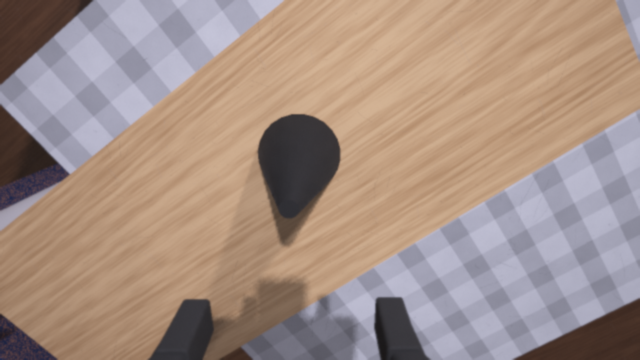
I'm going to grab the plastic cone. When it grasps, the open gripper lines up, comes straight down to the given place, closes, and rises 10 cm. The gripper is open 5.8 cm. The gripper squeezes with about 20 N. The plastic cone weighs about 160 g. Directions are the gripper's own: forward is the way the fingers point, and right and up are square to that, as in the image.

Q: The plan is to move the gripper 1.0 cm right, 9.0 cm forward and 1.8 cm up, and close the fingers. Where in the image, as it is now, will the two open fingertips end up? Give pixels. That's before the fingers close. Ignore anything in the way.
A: [269, 182] and [368, 180]

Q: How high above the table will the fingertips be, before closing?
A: 9.9 cm

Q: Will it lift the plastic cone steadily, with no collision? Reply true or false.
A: false
